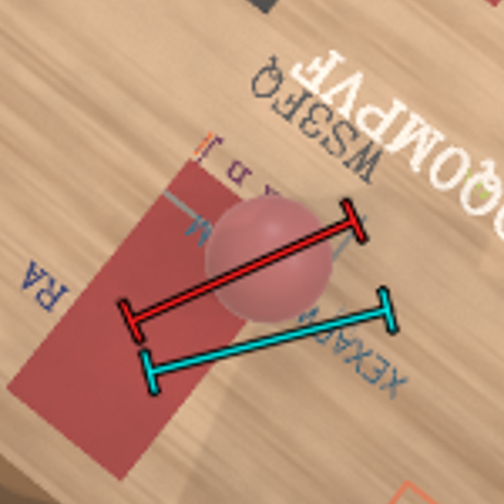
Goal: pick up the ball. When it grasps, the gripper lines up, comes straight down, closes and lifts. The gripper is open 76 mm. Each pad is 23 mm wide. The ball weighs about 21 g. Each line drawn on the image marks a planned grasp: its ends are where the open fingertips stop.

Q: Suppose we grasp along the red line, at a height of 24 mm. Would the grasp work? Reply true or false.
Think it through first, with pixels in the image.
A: Open fingertips: [131, 321] and [353, 220]
Way in: clear.
The fingers overlap it by 17 mm from their tips.
Width at the pads: 38 mm
Once gripped, the pads press on it about 10° from head-on.
Weight: about 21 g
Center of mass: [269, 259], 1 mm horizontally from the middle of where it's gripped
The pads can hold that.
Answer: true
